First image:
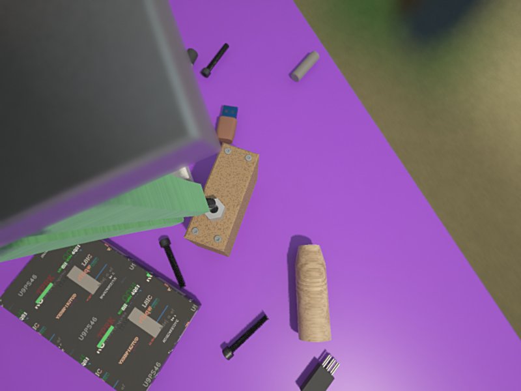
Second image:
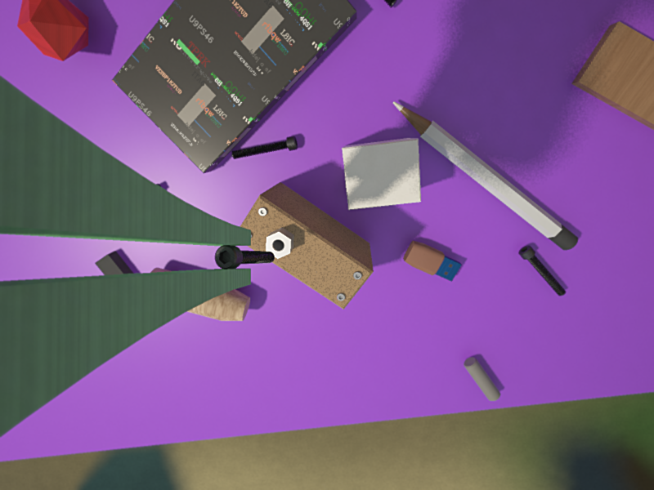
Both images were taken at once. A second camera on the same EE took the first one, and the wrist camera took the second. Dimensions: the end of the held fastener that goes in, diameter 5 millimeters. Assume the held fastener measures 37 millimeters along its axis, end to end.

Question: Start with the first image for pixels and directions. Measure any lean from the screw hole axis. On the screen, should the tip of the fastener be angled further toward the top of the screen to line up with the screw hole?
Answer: No
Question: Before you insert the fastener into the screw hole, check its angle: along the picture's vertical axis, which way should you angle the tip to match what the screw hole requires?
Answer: Down
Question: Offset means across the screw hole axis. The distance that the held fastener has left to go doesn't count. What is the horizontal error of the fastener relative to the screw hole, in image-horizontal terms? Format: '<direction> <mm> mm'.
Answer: right 0.8 mm
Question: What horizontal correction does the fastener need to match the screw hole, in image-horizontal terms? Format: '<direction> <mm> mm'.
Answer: left 0.8 mm
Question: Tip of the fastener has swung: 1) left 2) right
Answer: 2
